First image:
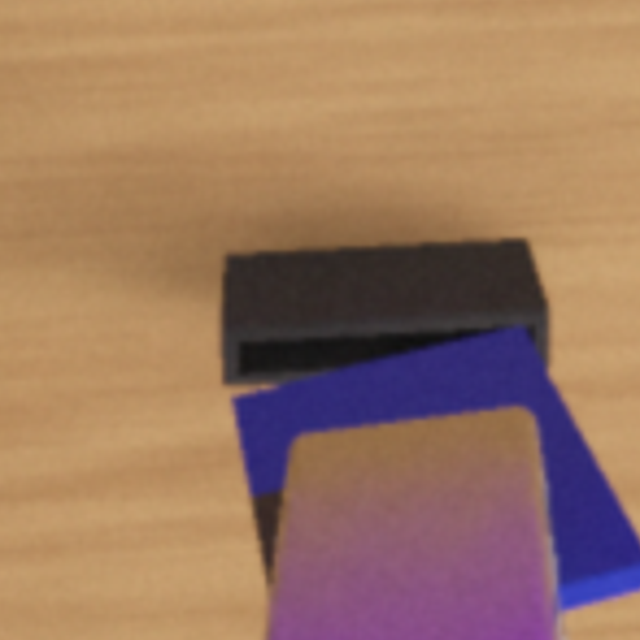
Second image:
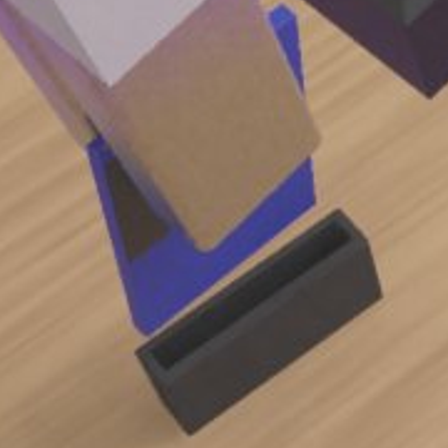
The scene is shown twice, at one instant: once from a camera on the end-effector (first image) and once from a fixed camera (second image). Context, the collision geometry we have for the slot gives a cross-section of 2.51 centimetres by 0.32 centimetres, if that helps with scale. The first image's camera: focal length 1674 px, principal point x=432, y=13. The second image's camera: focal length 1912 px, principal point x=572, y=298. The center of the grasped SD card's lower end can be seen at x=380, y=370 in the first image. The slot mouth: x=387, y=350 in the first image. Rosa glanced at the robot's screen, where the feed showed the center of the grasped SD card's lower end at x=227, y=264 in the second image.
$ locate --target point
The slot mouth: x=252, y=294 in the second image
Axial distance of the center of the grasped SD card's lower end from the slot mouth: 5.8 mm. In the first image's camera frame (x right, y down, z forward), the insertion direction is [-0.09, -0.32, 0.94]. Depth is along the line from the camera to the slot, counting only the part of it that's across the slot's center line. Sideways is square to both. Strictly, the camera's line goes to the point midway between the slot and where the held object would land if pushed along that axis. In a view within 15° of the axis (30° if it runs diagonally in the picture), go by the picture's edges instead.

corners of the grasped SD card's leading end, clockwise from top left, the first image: x=230, y=395, x=522, y=324, x=525, y=346, x=235, y=418
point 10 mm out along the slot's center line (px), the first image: x=395, y=414
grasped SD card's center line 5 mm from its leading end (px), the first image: x=391, y=402
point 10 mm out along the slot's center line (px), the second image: x=235, y=250
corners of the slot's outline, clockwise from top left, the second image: x=149, y=351, x=336, y=219, x=352, y=238, x=165, y=371
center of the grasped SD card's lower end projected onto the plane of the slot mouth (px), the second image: x=237, y=289
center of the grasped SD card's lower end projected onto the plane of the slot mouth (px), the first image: x=376, y=334

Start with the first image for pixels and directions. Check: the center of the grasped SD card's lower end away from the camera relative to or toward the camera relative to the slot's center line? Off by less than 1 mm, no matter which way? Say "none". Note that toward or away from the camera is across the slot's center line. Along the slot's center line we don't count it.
toward

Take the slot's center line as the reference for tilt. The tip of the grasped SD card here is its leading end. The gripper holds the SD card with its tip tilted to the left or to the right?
The tip is tilted to the left.

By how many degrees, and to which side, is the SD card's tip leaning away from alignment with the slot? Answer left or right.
7 degrees, left

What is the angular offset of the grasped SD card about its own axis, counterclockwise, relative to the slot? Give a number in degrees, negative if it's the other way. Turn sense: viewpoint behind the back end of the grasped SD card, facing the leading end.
8

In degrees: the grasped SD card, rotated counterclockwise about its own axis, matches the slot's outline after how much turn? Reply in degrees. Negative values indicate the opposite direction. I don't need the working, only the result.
-8

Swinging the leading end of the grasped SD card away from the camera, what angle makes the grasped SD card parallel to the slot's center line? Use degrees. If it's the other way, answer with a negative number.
0
